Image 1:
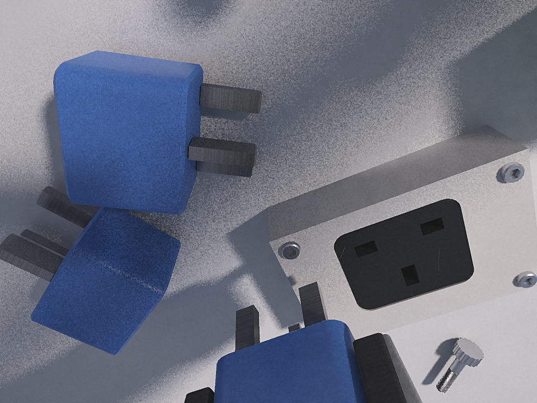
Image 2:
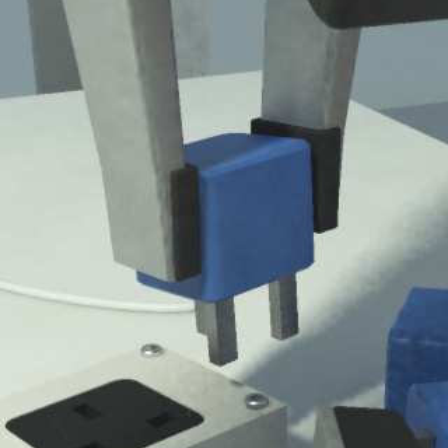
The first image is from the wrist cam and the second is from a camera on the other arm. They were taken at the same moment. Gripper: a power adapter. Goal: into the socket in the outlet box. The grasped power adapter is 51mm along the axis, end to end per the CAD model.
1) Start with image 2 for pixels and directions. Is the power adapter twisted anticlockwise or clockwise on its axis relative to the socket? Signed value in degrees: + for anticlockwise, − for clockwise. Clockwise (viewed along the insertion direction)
1.5
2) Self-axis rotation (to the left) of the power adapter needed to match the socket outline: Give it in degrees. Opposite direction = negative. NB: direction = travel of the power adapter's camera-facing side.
1.5
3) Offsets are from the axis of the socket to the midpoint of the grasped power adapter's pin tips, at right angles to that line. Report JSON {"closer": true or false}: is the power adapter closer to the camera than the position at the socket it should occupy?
{"closer": false}
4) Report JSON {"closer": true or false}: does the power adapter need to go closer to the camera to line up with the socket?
{"closer": true}
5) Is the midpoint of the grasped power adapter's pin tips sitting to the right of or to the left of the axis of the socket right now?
right
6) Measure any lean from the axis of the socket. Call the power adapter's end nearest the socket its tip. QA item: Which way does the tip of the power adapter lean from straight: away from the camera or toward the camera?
The tip leans 1.9° toward the camera.
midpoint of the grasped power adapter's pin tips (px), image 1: (289, 317)
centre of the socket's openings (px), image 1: (405, 259)
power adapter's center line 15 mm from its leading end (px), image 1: (294, 356)
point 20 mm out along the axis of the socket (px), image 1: (428, 302)
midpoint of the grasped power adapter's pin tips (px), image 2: (230, 341)
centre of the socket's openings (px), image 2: (104, 421)
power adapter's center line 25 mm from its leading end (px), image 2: (223, 251)
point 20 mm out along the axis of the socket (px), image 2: (97, 348)
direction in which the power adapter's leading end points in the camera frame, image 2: [0.12, 0.90, 0.42]
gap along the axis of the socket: 8.7 mm
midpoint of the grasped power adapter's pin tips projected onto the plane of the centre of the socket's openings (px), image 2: (231, 370)
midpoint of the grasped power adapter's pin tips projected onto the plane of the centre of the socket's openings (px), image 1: (287, 299)
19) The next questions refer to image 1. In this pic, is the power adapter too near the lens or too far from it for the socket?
Too far
